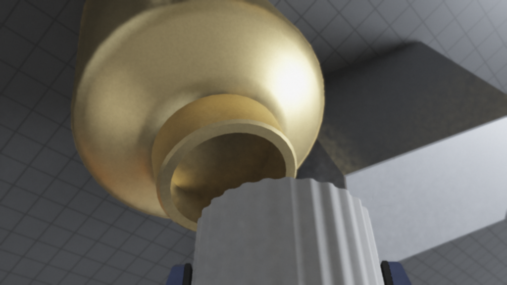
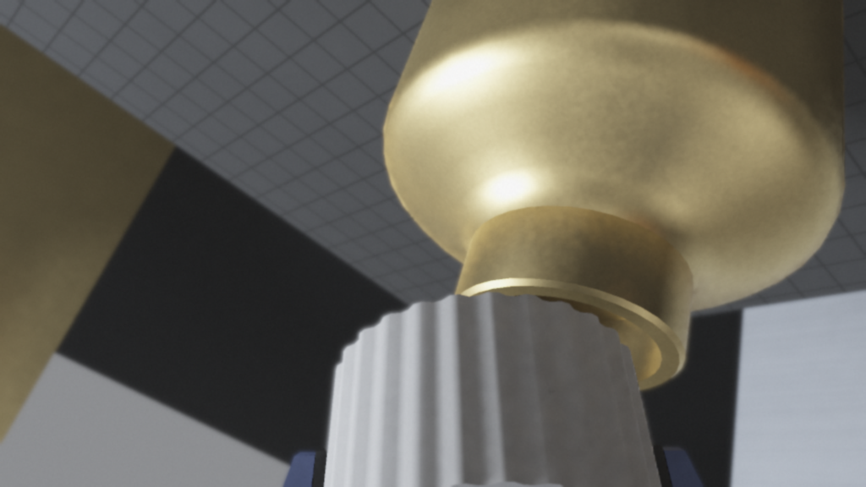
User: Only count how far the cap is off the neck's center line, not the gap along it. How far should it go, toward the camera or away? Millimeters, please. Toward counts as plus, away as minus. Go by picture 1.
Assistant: +11.2 mm
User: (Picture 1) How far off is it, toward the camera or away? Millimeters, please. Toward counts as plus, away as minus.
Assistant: -11.2 mm
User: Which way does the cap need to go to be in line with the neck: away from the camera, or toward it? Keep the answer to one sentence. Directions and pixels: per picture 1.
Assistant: It needs to go toward the camera.
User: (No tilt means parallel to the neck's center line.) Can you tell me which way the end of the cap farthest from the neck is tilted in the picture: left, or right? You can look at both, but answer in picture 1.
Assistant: Left
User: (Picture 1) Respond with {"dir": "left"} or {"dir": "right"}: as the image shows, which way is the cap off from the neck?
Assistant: {"dir": "right"}
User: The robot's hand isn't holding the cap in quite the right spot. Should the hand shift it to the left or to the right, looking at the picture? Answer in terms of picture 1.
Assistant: It should shift it to the left.
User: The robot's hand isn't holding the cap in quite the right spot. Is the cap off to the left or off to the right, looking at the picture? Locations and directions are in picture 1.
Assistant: It's off to the right.
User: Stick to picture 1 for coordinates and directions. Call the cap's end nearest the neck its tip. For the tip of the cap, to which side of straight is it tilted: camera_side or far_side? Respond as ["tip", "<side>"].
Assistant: ["tip", "camera_side"]
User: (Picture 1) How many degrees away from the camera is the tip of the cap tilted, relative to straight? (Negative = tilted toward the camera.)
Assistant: -7°
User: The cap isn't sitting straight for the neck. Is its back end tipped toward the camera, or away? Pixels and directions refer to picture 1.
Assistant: Away
